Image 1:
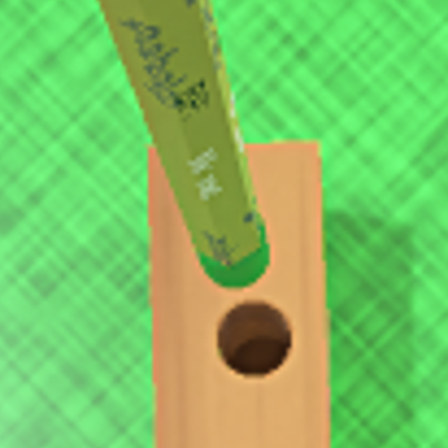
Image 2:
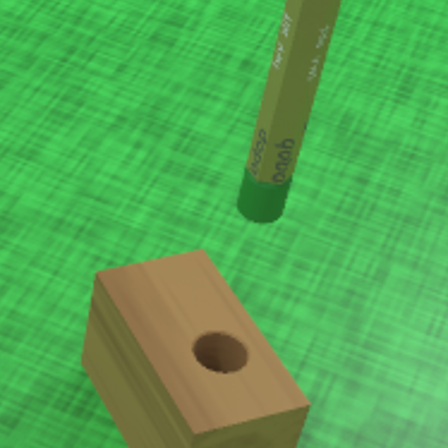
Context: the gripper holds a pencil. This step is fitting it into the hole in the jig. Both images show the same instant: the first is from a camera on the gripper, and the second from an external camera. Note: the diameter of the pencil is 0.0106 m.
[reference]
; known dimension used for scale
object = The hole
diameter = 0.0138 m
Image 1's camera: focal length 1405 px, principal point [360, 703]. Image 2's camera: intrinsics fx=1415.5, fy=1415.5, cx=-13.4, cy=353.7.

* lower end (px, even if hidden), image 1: [235, 256]
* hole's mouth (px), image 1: [253, 338]
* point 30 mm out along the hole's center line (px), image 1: [239, 290]
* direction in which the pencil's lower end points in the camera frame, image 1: [0.01, 0.00, 1.00]
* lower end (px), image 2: [258, 211]
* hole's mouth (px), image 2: [221, 351]
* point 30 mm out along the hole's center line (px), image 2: [244, 262]
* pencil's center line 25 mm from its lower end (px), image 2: [282, 122]
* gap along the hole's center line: 45.0 mm
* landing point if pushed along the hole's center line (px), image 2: [221, 348]
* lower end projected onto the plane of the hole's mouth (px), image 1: [257, 334]
